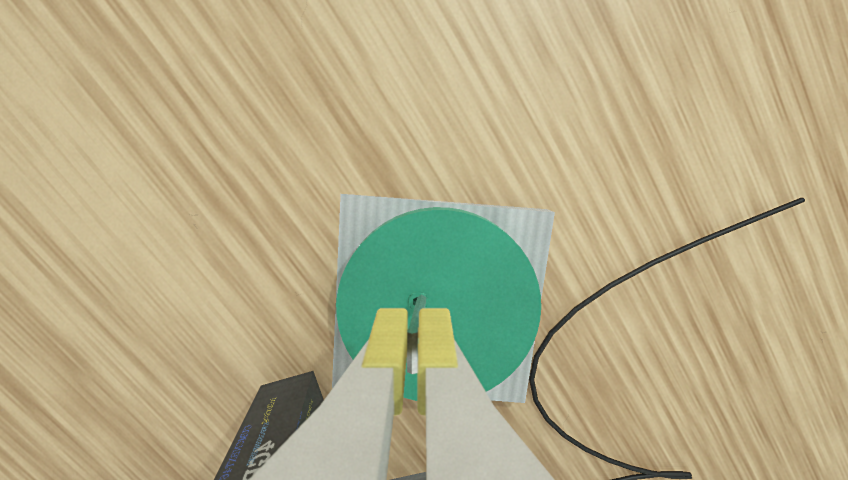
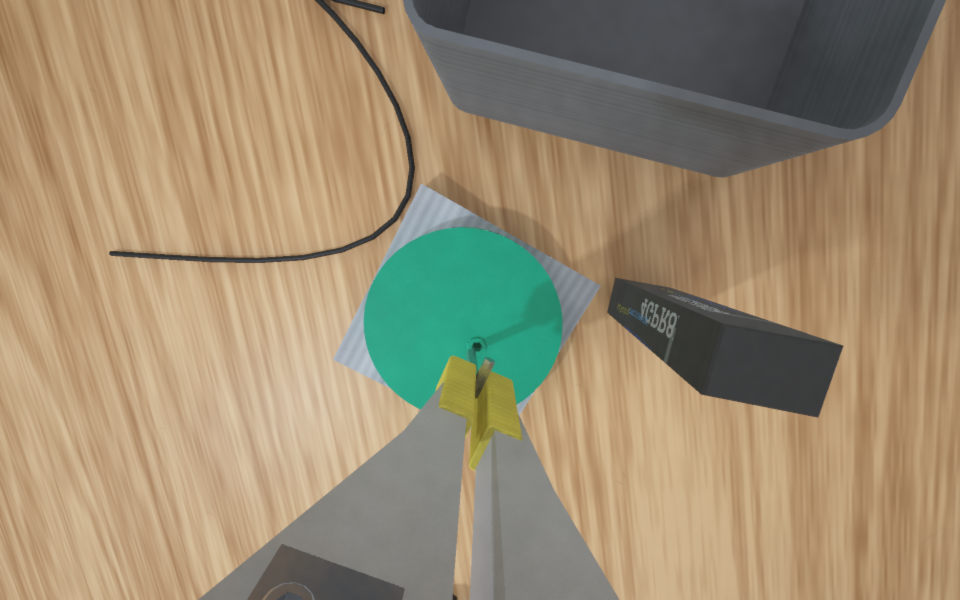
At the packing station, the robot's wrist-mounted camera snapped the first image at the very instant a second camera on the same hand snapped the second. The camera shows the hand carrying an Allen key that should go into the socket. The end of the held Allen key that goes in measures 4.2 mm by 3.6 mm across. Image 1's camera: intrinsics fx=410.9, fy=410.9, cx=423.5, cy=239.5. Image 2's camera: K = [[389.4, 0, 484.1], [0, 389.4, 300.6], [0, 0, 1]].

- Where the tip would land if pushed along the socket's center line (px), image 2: (471, 350)

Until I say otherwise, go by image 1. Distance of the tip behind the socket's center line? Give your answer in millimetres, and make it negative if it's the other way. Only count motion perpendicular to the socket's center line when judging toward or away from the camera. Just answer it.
-2.4

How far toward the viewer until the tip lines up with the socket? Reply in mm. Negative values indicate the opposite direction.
-2.4
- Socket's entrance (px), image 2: (476, 346)
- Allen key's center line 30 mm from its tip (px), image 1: (414, 329)
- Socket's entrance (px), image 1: (418, 301)

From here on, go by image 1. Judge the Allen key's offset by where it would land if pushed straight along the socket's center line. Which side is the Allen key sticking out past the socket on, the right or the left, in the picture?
right

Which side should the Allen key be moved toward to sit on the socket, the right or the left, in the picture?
left
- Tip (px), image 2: (471, 352)
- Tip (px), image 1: (421, 299)
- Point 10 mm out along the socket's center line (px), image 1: (417, 310)
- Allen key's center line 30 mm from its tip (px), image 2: (474, 383)
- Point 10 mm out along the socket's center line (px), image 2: (476, 354)

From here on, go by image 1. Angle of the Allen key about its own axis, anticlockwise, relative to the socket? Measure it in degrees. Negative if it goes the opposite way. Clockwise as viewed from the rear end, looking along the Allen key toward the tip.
5

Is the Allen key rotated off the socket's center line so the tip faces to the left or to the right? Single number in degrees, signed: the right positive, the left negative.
5

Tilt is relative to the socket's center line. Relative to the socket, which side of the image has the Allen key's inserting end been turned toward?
Right
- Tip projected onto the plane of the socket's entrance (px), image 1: (422, 296)
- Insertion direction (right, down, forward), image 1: [0.00, -0.21, 0.98]
